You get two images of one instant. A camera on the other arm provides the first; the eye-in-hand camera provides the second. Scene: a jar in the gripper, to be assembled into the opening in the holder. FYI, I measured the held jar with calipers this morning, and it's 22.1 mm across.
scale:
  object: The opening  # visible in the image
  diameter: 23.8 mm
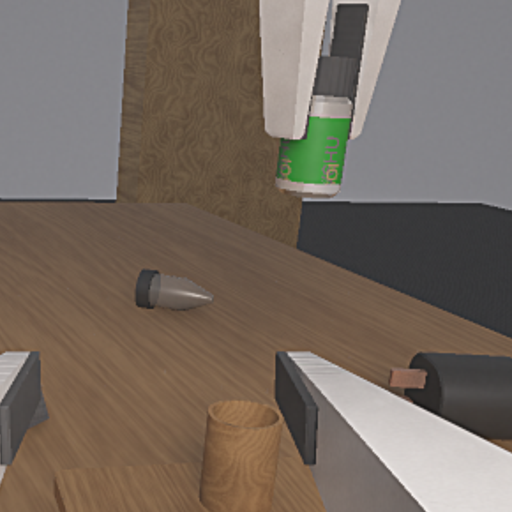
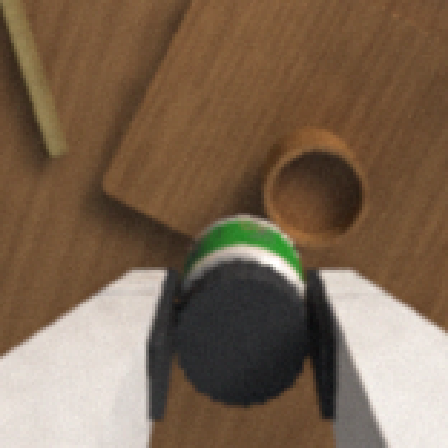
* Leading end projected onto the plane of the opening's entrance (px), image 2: (242, 198)
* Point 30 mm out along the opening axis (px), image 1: (255, 333)
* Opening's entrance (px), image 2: (317, 197)
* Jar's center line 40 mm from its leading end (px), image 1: (322, 71)
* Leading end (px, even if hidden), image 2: (242, 271)
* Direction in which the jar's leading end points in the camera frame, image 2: [0.00, -0.24, 0.97]
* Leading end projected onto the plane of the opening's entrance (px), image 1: (279, 402)
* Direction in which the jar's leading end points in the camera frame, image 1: [-0.08, 0.94, 0.32]
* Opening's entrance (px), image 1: (245, 413)
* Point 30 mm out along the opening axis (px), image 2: (325, 220)
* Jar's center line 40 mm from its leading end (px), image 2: (242, 334)
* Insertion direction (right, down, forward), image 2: [0.00, -0.24, 0.97]
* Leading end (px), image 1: (306, 194)
